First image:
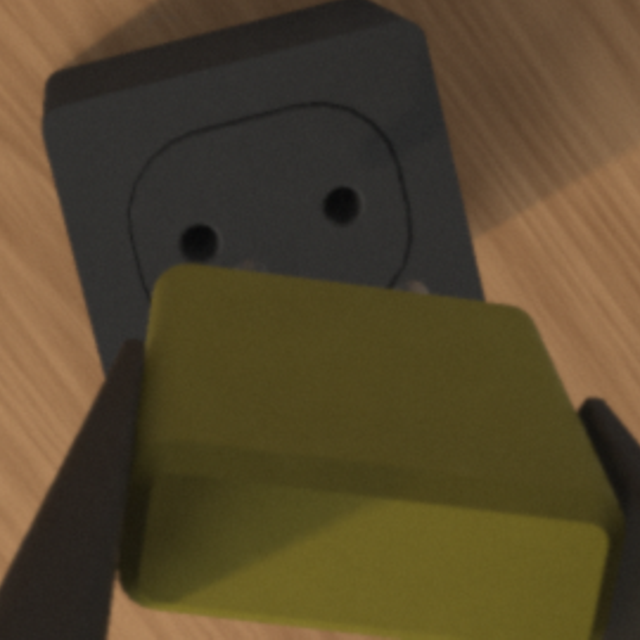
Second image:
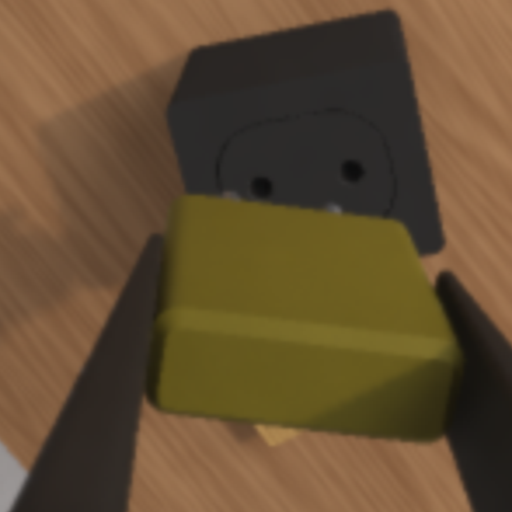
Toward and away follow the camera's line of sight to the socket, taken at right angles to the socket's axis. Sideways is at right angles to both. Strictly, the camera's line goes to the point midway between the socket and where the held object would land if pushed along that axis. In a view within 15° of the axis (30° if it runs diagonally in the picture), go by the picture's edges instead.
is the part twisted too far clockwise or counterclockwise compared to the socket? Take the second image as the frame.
clockwise
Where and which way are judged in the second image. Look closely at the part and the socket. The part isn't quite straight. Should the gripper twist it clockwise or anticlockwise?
anticlockwise
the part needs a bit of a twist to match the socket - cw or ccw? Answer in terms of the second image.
ccw
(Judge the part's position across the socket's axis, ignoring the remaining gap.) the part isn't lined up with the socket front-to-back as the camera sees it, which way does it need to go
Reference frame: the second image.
back, away from the camera
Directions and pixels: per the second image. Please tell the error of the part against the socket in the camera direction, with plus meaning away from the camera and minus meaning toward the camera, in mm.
-3 mm
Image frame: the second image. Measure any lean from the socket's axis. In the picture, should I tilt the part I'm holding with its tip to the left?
No
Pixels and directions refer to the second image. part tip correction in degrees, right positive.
5
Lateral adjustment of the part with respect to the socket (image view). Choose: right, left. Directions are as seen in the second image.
Right
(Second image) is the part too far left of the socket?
yes
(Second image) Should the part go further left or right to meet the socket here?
right
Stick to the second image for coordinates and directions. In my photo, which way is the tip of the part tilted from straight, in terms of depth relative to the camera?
Away from the camera
